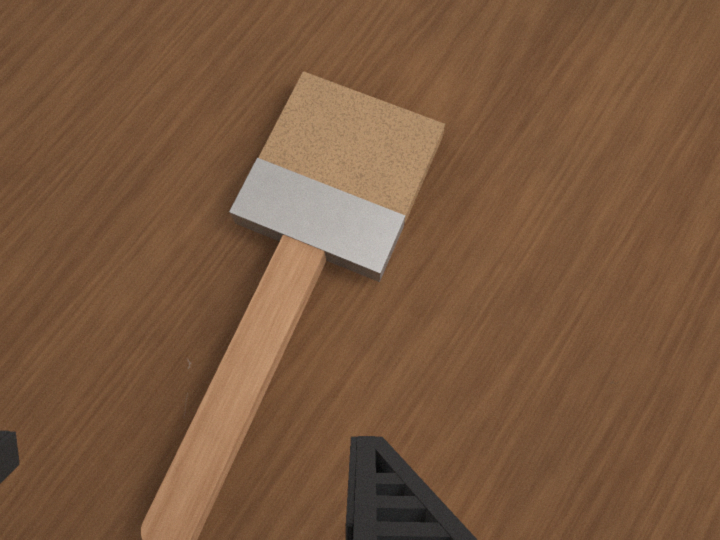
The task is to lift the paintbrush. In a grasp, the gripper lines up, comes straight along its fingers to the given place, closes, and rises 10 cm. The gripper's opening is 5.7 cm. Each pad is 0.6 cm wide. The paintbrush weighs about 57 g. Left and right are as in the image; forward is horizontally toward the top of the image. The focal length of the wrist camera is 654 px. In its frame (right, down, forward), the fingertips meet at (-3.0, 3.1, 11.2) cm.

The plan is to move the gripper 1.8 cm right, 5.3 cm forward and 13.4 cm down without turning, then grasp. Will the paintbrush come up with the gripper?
No.

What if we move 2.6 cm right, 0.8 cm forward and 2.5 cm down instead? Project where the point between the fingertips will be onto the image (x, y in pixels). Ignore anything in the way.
(340, 414)

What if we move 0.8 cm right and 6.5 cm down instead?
(277, 456)

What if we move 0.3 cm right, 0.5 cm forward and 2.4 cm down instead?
(228, 426)

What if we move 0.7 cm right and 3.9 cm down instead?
(259, 454)

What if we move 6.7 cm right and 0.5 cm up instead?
(587, 449)

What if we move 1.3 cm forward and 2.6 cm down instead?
(220, 392)
